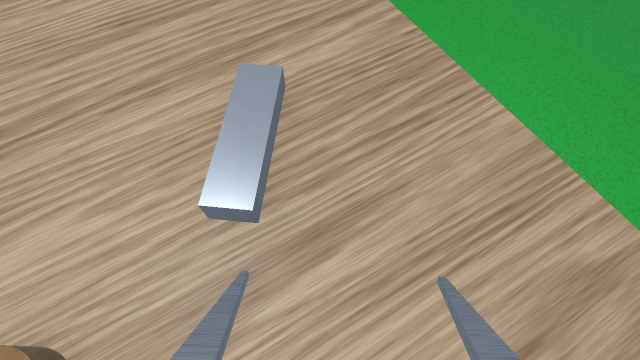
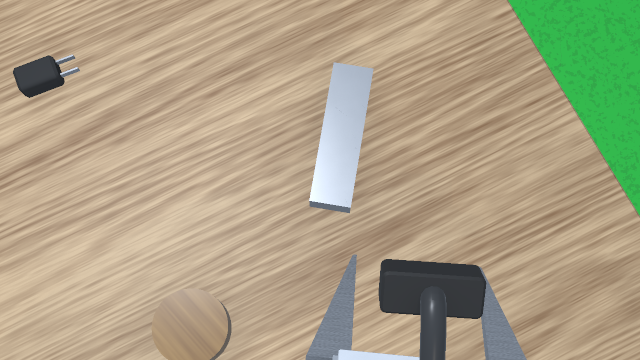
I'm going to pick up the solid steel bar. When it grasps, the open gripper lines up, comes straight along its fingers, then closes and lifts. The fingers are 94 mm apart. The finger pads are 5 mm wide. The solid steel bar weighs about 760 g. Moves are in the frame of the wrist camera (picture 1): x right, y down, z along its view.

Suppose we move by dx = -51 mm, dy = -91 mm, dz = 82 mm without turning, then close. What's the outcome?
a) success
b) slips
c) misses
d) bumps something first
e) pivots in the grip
a

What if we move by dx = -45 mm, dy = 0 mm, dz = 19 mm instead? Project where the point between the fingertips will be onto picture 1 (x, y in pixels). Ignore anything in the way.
(259, 266)
